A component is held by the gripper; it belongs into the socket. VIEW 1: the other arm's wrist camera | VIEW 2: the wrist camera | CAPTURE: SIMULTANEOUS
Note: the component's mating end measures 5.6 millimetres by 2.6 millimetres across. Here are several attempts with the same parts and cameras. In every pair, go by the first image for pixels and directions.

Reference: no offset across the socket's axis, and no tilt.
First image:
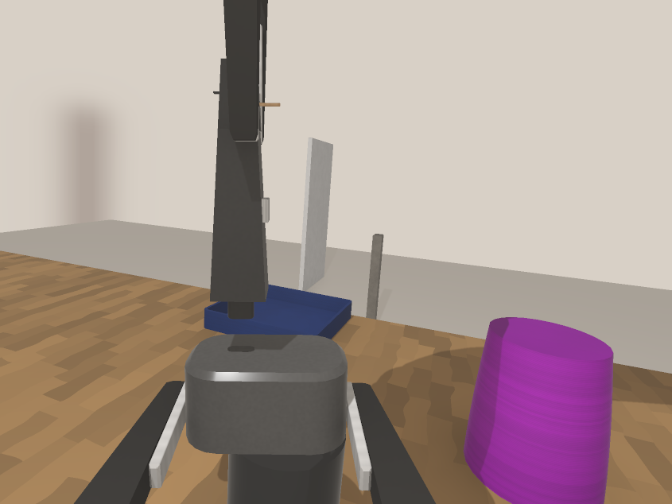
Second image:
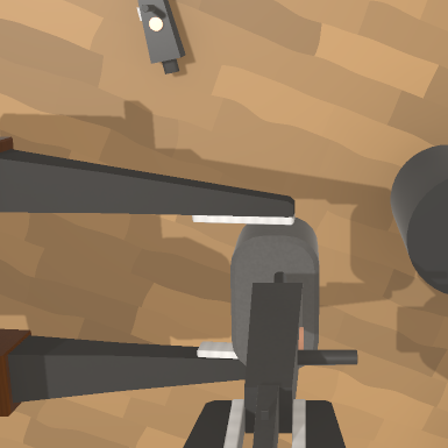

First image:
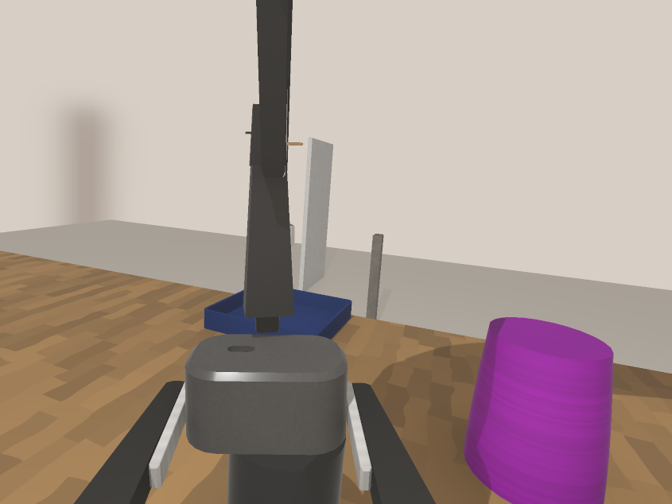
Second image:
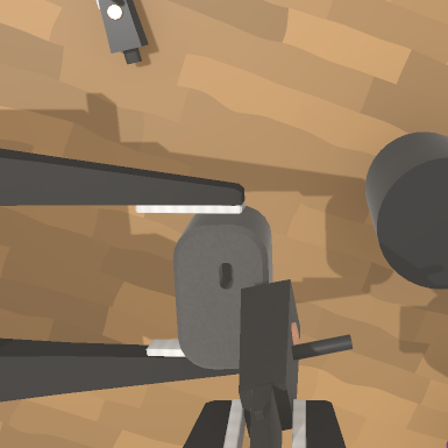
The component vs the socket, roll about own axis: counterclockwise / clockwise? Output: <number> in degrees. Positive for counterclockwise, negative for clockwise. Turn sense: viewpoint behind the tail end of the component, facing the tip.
10

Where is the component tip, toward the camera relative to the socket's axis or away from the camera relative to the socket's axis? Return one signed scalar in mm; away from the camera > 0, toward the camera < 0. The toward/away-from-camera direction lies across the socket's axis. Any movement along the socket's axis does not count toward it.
9.0

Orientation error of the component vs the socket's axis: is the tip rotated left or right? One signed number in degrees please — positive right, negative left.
0

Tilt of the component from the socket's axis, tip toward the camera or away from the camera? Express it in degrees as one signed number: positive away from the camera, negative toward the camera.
-2

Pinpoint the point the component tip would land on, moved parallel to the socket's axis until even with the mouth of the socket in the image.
[267, 331]

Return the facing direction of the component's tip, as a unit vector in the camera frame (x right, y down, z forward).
[-0.01, 1.00, 0.08]
